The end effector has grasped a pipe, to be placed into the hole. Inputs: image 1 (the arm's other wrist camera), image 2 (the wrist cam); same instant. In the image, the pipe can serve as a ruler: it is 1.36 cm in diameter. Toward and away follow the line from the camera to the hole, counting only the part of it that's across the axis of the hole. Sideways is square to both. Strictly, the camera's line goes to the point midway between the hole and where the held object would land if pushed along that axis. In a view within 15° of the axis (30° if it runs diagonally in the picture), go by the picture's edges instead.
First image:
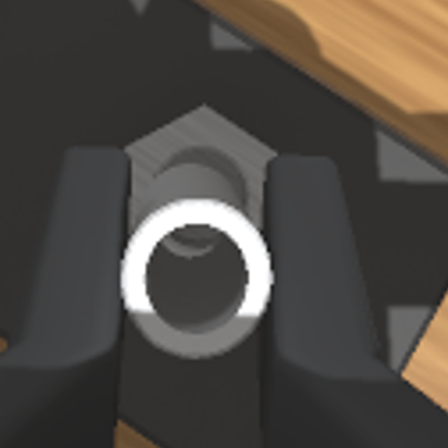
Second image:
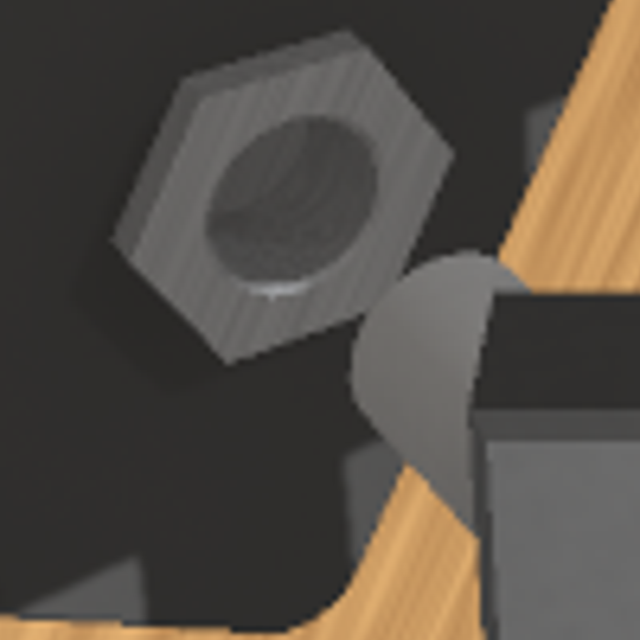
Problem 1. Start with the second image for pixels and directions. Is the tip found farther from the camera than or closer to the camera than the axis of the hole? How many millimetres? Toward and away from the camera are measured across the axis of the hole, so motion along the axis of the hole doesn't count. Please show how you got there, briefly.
Tip at (441, 344), hole at (298, 206)
Gap along the axis ≈ 24.6 mm
Pushed straight in, it lands at (288, 189)
Its miss has a component of 18.5 px closer to the camera
Scale that way ≈ 10.47 px/mm
Offset = 18.5 / 10.47 = 1.8 mm
Final answer: 1.8 mm closer
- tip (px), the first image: (190, 218)
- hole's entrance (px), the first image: (200, 198)
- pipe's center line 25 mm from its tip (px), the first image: (192, 239)
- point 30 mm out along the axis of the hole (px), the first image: (204, 218)
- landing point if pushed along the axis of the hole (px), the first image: (188, 202)
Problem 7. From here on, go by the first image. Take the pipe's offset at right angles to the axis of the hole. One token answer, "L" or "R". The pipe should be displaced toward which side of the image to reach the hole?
R
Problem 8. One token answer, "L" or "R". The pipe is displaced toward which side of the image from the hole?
L
